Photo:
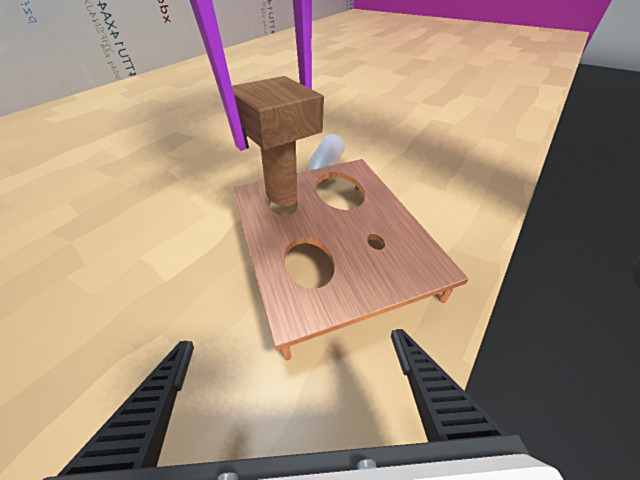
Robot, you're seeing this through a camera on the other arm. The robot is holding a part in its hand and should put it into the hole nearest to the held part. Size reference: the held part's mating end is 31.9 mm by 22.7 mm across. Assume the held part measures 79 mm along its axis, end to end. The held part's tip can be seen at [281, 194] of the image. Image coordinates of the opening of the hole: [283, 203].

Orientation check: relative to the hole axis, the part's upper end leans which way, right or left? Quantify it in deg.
Right, 3°
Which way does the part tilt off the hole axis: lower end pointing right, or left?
Left
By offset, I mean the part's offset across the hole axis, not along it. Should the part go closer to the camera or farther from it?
Closer
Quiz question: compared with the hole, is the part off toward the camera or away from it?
Away from it
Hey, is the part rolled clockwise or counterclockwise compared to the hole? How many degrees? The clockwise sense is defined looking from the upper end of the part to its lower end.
Counterclockwise, 17°
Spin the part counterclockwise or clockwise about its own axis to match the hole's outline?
Clockwise
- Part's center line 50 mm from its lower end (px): [277, 135]
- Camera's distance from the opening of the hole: 24.4 cm
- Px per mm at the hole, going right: 1.2
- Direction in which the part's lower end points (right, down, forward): [-0.03, 0.71, 0.71]
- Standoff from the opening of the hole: 6 mm
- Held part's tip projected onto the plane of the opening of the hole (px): [282, 200]
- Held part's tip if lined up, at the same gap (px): [282, 197]
